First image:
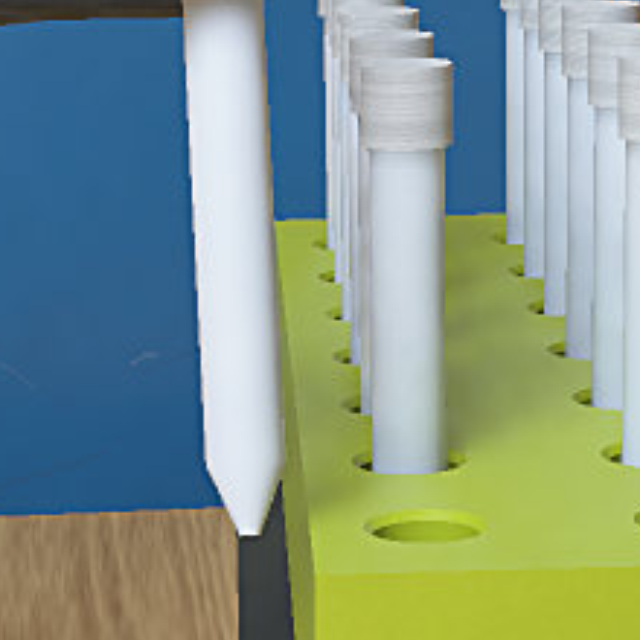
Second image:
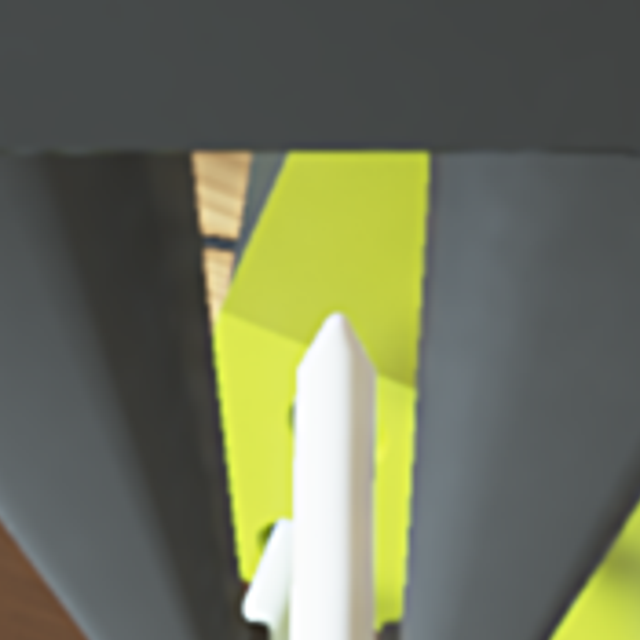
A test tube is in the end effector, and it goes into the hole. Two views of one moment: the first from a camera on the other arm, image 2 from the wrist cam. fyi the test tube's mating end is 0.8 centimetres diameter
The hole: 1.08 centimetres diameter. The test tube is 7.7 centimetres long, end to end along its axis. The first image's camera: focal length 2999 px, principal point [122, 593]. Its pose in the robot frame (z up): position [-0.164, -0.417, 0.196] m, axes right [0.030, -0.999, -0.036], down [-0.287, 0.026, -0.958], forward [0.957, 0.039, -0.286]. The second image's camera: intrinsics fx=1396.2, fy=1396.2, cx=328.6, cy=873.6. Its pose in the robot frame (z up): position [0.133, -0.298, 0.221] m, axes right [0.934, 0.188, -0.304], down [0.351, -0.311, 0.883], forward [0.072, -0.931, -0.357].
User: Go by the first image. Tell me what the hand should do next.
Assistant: Tilt the test tube's tail end 2 degrees to the right and 17 degrees nearer to the camera, pivoting on its tip. Move the test tube 17.6 mm to the right and 4.0 mm further from the camera. Then guide it straight in.
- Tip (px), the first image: [250, 535]
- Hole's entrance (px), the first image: [426, 525]
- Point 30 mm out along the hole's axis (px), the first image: [424, 229]
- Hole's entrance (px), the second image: [337, 431]
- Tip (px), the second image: [338, 321]
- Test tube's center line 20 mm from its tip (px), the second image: [336, 480]
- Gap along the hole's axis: 0.4 mm
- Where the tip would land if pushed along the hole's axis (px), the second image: [340, 318]
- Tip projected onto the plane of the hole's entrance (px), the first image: [250, 539]
